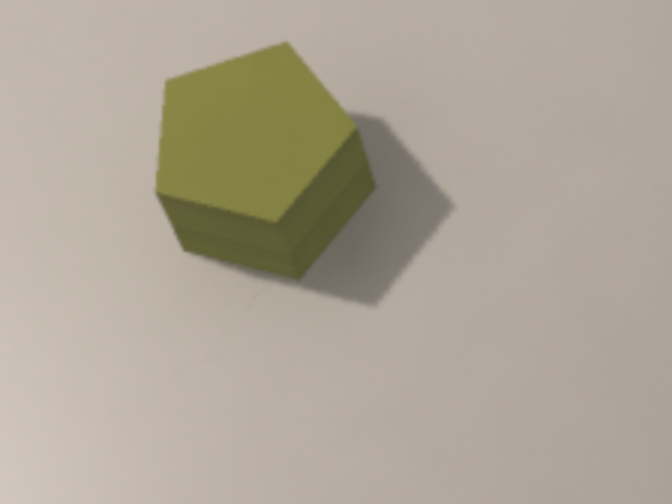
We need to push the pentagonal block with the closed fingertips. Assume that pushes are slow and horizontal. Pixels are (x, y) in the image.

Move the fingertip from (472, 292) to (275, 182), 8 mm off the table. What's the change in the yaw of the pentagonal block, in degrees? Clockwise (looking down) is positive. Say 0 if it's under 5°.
0
